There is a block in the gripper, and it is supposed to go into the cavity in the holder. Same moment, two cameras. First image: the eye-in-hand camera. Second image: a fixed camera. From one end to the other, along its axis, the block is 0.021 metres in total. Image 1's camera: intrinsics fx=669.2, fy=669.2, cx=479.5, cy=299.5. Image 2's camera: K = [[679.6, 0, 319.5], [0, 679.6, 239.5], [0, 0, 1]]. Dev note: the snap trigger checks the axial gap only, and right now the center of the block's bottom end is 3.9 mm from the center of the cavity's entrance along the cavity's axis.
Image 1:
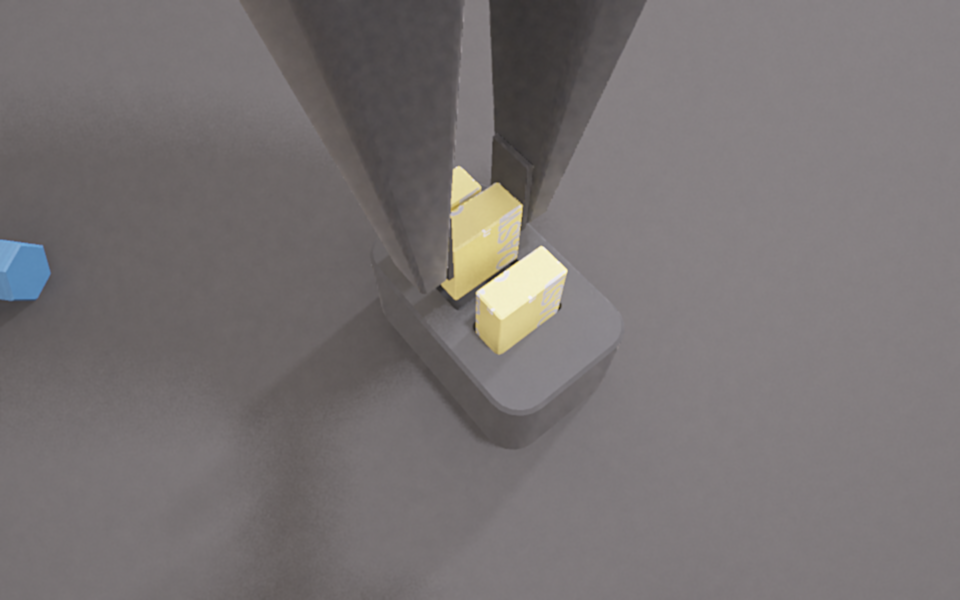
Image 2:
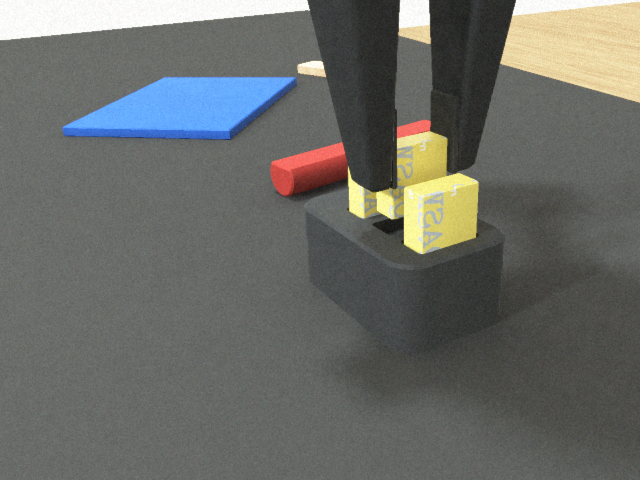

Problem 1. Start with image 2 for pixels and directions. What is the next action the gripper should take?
It's lined up and straight, so slide it straight in.

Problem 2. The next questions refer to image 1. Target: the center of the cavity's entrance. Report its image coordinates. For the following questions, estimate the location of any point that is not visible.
(478, 274)

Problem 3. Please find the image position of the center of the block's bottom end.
(476, 267)

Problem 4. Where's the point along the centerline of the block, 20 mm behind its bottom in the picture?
(476, 216)

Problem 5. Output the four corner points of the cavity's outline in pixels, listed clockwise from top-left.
(431, 283), (497, 238), (524, 265), (457, 312)

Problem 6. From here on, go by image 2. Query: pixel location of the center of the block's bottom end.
(411, 208)

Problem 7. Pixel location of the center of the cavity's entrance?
(409, 221)

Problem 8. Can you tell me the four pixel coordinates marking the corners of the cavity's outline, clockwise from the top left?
(370, 223), (427, 208), (448, 218), (389, 235)

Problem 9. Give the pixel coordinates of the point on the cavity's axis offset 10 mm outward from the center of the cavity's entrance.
(409, 189)

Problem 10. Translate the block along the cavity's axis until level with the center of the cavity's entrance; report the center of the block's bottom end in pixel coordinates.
(411, 220)

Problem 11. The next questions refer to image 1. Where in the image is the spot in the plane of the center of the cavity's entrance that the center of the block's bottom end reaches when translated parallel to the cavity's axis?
(475, 275)
